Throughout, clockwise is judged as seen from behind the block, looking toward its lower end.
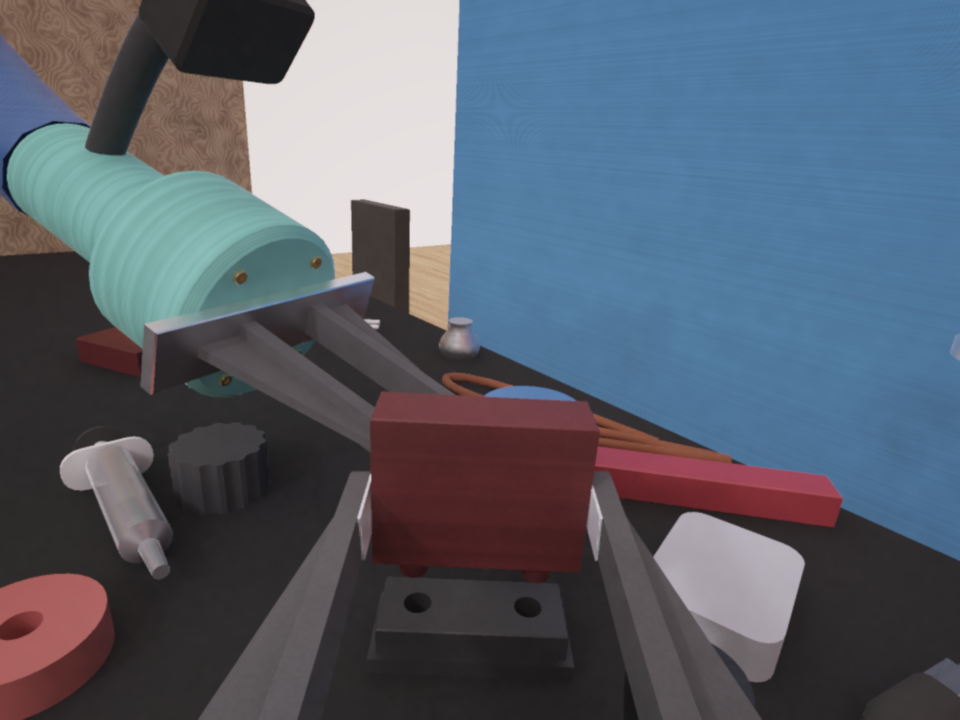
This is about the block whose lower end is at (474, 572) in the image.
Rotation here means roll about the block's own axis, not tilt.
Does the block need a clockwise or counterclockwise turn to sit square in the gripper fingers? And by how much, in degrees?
0°
